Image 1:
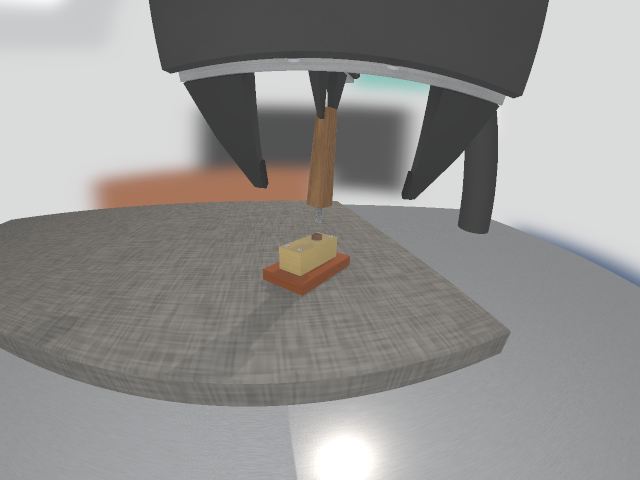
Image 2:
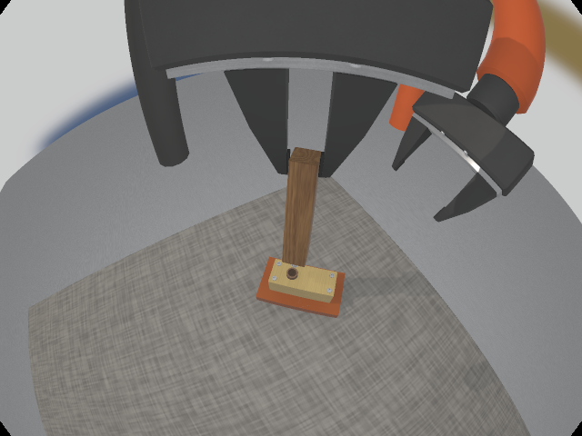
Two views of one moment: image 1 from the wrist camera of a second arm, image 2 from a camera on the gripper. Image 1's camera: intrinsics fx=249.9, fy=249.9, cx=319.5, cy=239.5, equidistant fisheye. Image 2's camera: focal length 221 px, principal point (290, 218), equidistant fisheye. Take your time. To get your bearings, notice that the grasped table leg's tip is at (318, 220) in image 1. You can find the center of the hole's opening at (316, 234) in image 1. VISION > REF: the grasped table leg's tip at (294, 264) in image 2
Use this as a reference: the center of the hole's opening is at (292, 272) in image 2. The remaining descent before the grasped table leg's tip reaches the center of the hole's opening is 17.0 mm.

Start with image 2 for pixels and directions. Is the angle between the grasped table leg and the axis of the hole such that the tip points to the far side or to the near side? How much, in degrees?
near side, 3°
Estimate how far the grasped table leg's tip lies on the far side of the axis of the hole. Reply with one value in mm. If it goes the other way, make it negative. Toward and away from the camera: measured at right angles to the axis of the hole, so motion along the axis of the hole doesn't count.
1.7
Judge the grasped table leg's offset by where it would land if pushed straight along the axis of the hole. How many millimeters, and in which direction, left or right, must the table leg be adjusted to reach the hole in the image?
2.1 mm, left
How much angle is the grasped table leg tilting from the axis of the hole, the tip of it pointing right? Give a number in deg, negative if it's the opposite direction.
-1
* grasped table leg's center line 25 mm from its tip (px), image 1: (319, 198)
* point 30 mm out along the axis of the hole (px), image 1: (317, 208)
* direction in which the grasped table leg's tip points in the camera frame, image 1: [-0.08, 0.94, 0.34]
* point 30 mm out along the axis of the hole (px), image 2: (292, 259)
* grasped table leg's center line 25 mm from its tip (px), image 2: (296, 250)
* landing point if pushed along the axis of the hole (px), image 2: (294, 271)
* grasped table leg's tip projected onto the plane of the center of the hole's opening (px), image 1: (317, 235)
